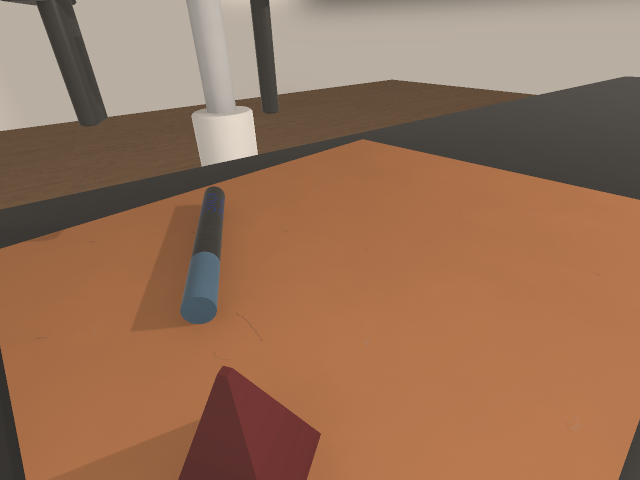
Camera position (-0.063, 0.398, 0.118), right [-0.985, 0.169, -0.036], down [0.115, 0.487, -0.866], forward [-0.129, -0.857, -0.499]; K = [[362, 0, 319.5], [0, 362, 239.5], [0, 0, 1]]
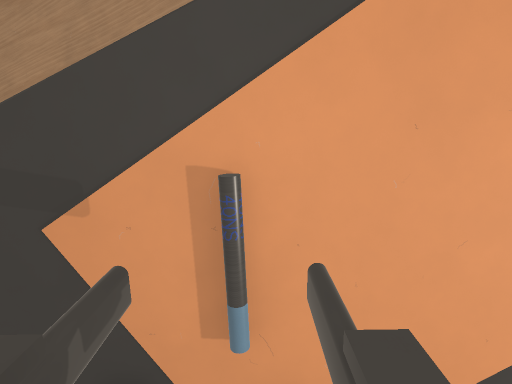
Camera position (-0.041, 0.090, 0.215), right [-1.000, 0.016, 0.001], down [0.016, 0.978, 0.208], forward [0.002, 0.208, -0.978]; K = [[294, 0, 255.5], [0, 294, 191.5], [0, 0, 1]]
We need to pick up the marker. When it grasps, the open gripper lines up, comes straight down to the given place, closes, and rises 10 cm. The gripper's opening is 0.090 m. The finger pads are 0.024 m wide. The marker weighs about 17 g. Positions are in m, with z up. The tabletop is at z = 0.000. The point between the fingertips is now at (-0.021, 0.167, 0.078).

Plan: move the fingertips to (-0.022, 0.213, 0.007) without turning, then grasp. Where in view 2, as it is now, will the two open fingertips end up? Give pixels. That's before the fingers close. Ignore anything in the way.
(175, 293) and (291, 291)

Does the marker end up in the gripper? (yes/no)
yes

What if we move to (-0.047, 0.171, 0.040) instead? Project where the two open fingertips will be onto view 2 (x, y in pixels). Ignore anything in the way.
(197, 261) and (338, 259)

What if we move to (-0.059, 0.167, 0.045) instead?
(214, 257) and (359, 255)
